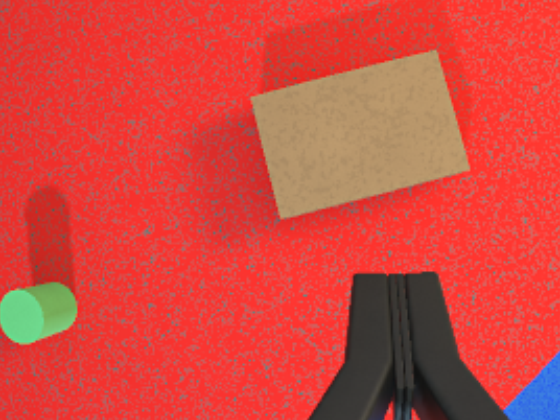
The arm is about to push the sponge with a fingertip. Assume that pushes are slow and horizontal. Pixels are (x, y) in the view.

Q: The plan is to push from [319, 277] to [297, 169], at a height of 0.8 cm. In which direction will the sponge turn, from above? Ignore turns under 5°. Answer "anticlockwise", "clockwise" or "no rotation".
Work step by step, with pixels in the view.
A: In the view, it goes mostly up.
The center of mass is at [359, 135].
The push's line passes left of the center of mass.
Pushing up, left of the center of mass, turns it clockwise.
Answer: clockwise
